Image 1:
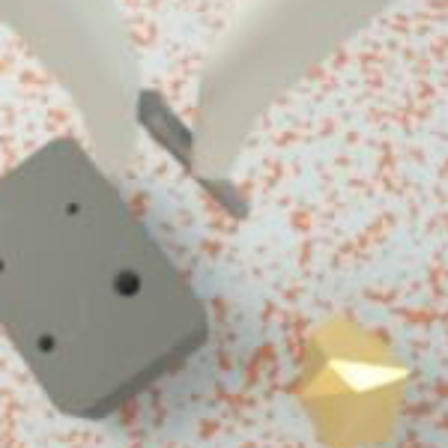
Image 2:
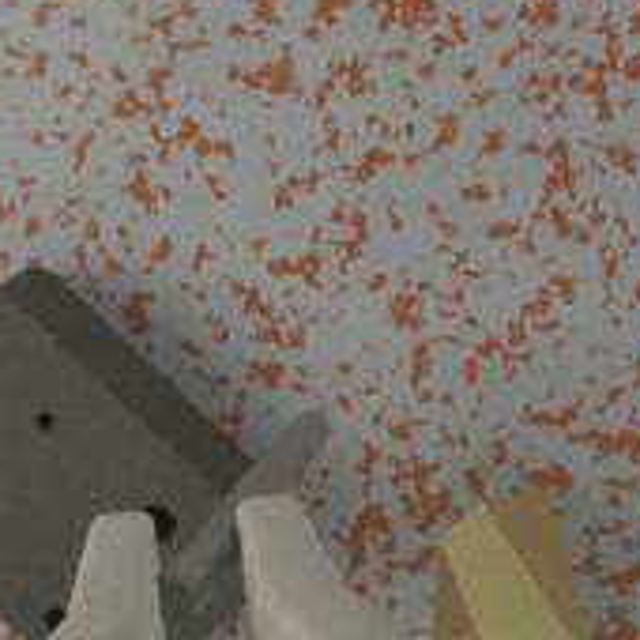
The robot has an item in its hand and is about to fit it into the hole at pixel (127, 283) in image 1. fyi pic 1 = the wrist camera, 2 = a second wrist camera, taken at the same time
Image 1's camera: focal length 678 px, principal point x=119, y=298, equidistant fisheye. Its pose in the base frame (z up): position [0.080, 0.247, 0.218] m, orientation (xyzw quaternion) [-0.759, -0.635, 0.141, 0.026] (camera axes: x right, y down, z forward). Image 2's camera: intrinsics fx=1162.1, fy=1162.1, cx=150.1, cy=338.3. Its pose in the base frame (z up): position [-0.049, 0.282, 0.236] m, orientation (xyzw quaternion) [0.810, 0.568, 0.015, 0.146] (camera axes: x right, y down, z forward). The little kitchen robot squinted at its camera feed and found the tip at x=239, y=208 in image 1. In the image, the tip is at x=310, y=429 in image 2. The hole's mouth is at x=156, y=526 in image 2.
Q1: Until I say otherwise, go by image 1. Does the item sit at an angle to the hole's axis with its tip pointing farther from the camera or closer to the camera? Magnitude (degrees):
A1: 5° closer
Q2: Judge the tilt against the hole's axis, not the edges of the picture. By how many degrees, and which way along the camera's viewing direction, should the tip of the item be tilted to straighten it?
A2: 5° away from the camera
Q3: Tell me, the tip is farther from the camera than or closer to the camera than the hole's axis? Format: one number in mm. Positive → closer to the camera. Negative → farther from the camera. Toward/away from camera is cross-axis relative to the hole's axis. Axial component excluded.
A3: -8
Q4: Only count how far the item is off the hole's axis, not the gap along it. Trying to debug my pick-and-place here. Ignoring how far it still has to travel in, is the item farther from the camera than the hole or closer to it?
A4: Farther
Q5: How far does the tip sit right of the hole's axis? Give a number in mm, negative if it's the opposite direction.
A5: 37
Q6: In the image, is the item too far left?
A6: No
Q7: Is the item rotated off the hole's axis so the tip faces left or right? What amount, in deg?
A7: 15° right
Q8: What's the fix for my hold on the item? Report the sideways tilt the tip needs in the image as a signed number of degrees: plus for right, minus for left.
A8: -15°
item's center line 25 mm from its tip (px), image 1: x=210, y=175
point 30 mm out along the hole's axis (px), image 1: x=107, y=254
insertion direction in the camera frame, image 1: [0.18, 0.22, 0.96]
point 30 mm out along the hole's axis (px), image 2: x=132, y=598
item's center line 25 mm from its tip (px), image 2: x=266, y=484
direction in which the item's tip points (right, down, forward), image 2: [0.40, -0.28, 0.87]
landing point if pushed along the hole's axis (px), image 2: x=311, y=413
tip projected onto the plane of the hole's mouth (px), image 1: x=239, y=219
